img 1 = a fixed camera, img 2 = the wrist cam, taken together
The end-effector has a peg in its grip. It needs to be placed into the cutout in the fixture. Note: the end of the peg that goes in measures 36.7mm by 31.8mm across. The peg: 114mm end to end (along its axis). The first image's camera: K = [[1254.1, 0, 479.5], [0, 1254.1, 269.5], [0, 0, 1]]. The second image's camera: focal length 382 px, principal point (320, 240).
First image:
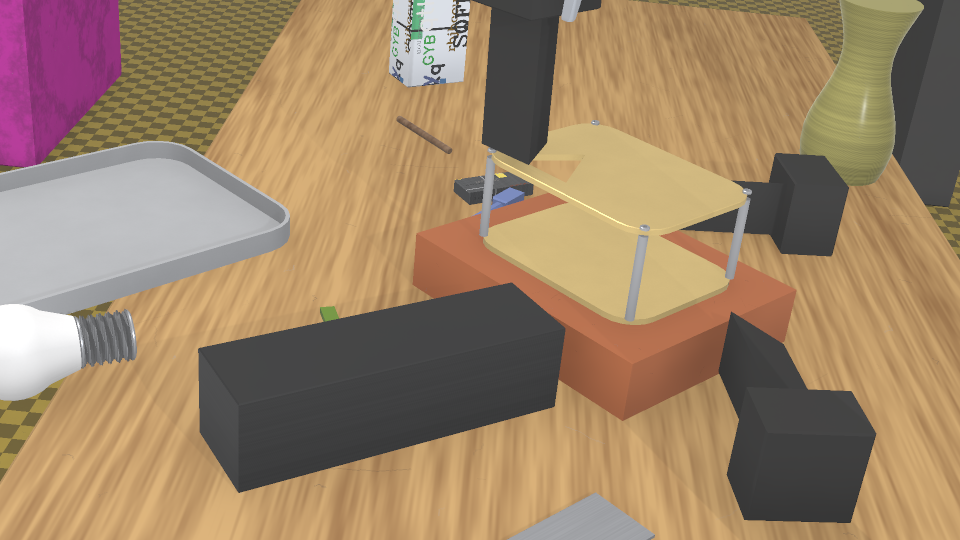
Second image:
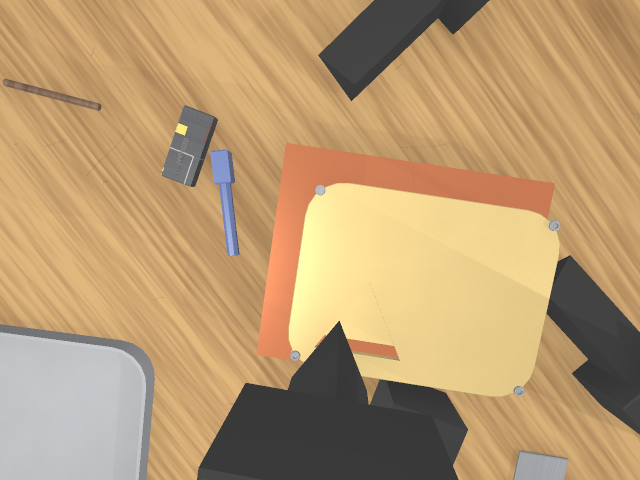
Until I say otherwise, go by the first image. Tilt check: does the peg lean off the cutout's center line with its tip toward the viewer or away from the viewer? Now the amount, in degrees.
toward, 1°
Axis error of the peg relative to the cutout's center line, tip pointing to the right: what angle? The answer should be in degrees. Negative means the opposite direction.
1
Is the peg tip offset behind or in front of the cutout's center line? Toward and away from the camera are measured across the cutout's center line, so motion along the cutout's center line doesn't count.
in front
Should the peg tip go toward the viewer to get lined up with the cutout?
no
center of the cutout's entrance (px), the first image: (553, 163)
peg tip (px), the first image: (519, 150)
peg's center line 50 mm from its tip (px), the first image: (526, 59)
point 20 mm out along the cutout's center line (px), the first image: (558, 129)
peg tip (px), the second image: (332, 362)
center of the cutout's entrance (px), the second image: (361, 330)
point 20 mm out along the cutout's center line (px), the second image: (364, 345)
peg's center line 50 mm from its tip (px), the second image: (328, 421)
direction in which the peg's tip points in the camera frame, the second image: [0.06, -0.09, 0.99]
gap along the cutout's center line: 7 mm
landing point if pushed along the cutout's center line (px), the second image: (332, 357)
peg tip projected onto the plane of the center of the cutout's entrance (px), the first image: (517, 162)
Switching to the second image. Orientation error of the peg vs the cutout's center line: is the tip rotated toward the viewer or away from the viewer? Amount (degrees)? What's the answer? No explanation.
away, 1°
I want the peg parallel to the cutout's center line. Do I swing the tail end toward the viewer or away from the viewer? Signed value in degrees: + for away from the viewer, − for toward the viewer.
1
